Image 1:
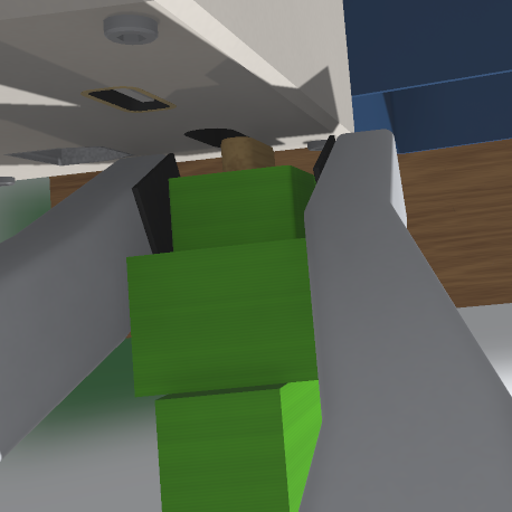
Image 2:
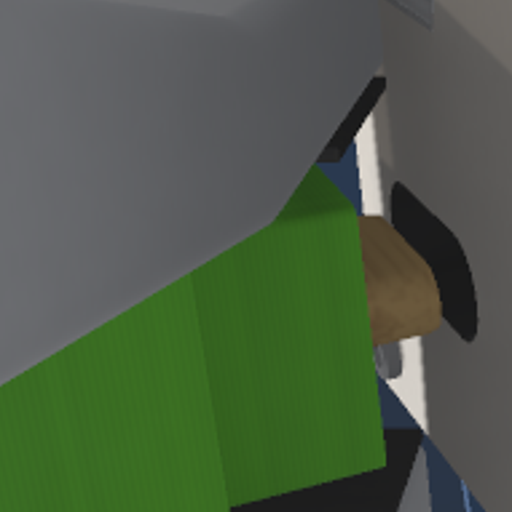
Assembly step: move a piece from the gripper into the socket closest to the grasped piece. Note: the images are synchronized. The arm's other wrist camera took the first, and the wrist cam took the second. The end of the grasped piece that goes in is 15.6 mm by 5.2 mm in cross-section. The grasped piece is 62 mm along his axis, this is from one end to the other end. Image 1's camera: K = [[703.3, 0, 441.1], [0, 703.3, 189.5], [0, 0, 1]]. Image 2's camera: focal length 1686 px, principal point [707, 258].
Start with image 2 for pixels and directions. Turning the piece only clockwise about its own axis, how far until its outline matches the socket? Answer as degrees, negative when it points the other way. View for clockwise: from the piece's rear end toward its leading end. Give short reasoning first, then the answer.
Across its leading end, its midline runs from [403, 238] to [410, 300]
Matched to the socket, that would run from [403, 238] to [410, 300]
So it's rolled about 0°
Final answer: 0
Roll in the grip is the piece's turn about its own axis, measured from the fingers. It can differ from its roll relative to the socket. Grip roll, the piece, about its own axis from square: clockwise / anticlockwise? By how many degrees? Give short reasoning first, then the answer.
Across its leading end, its midline runs from [403, 238] to [410, 300]
Square in the fingers, that would run from [403, 238] to [410, 300]
So it's rolled about 0°
Final answer: 0 degrees
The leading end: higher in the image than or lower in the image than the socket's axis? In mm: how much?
0.4 mm lower
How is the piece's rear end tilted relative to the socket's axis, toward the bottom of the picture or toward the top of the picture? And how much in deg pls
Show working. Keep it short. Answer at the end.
Leading end at [407, 270]
20 mm back along its center line: [121, 331]
If it were straight, that would be at [121, 330]
The difference has a component of 0.6 px toward the bottom of the picture
At about 14.81 px/mm, that's 0.6 / 14.81 = 0.0 mm
Its rear end leans asin(0.0 / 20) = 0° that way
Final answer: 0 degrees
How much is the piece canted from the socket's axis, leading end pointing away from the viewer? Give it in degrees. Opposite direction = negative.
0
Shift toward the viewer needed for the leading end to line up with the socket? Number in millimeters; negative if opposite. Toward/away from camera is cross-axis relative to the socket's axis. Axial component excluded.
5.2
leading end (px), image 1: [248, 144]
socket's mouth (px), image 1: [223, 138]
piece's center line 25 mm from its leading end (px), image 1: [260, 293]
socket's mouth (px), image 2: [431, 259]
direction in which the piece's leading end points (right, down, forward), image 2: [0.89, -0.20, 0.41]
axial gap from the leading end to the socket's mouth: 0.5 mm
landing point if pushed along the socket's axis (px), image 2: [413, 268]
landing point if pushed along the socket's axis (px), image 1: [248, 141]
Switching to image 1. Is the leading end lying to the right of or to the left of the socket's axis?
right
